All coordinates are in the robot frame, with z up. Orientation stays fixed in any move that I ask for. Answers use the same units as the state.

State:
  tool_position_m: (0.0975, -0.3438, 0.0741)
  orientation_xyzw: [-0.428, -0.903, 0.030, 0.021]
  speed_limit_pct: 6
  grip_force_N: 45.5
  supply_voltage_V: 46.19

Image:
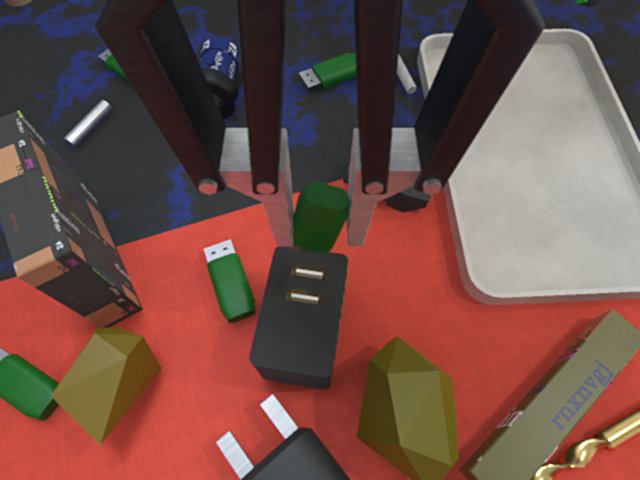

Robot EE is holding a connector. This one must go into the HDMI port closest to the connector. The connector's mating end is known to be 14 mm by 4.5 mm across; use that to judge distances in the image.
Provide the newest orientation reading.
[-0.428, -0.903, 0.030, 0.021]
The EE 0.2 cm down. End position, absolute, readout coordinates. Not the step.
(0.0975, -0.3438, 0.0721)
